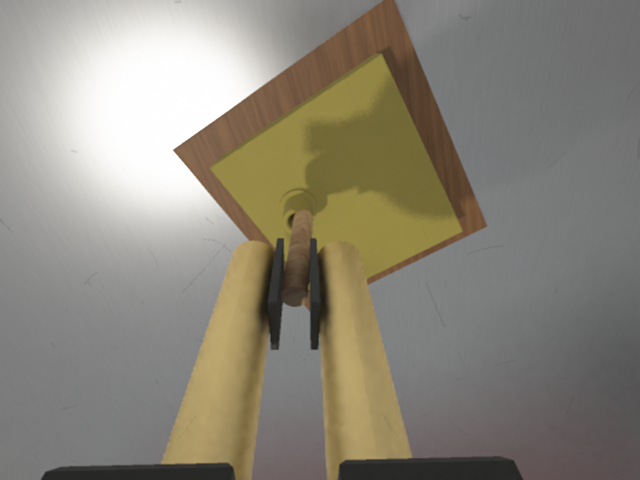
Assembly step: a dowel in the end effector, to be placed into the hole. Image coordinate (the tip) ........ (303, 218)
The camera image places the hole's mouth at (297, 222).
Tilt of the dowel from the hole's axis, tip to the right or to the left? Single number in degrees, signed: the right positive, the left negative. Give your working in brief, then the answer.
Tip at (303, 218)
30 mm back along its center line: (297, 269)
If it were straight, that would be at (303, 266)
The difference has a component of 5.6 px to the left
At about 3.42 px/mm, that's 5.6 / 3.42 = 1.6 mm
Its back end leans asin(1.6 / 30) = 3° that way, so its tip points to the right
Answer: 3

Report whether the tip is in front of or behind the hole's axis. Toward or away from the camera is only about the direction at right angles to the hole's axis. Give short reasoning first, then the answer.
Tip at (303, 218), hole at (297, 222)
Gap along the axis ≈ 5.9 mm
Pushed straight in, it lands at (303, 211)
Its miss has a component of 11.2 px toward the viewer
Scale that way ≈ 2.28 px/mm
Offset = 11.2 / 2.28 = 4.9 mm
Answer: In front

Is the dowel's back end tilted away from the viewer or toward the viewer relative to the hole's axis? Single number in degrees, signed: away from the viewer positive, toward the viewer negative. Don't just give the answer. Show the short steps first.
Tip at (303, 218)
30 mm back along its center line: (297, 269)
If it were straight, that would be at (303, 266)
The difference has a component of 3.8 px away from the viewer
At about 2.79 px/mm, that's 3.8 / 2.79 = 1.4 mm
Its back end leans asin(1.4 / 30) = 3° that way, so its tip points toward the viewer
Answer: 3

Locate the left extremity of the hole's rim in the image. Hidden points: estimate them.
(287, 222)

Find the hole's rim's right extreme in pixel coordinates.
(307, 222)

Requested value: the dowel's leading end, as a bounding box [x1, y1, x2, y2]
[293, 210, 313, 226]

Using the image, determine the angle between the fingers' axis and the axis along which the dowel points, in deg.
4

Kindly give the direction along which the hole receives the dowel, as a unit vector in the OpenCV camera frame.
[-0.03, -0.49, 0.87]

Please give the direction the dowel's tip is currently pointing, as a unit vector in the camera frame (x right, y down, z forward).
[0.02, -0.52, 0.85]
